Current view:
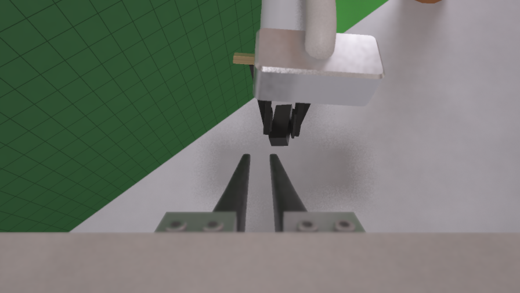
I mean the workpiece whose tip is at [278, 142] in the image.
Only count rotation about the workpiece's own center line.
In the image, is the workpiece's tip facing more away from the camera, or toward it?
Toward
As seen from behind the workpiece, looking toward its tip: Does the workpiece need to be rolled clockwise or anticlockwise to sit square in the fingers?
Anticlockwise
